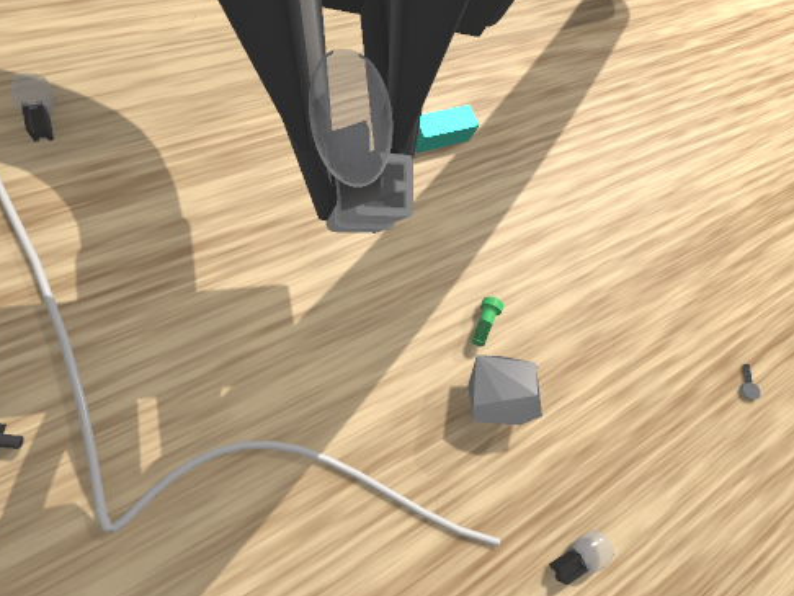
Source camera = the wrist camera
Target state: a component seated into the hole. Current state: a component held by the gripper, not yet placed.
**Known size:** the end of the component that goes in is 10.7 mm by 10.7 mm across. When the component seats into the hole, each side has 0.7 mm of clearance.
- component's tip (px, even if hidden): (353, 188)
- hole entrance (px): (384, 184)
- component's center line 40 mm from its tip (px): (349, 87)
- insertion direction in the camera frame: [-0.33, -0.07, 0.94]
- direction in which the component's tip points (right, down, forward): [-0.03, 0.18, 0.98]
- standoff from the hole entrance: 2.8 mm
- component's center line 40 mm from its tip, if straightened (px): (414, 146)
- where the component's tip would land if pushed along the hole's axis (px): (351, 190)
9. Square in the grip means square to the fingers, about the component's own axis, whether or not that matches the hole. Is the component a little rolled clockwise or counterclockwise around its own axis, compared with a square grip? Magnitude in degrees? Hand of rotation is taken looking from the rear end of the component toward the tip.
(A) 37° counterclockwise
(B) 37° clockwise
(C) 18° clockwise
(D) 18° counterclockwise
D
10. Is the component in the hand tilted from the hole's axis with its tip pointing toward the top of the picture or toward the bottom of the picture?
down
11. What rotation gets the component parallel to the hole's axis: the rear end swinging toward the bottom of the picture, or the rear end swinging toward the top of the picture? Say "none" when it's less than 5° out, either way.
down
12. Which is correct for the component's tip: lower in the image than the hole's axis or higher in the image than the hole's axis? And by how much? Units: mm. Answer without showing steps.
lower, 2.4 mm
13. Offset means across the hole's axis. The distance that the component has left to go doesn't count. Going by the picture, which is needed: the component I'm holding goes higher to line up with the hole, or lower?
higher
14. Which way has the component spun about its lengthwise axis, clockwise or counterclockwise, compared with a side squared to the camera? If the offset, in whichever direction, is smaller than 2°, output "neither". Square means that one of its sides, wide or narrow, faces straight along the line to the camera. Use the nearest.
counterclockwise
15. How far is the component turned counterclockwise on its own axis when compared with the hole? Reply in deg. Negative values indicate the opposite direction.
17
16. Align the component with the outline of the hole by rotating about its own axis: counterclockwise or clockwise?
clockwise
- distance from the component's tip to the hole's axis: 10.3 mm
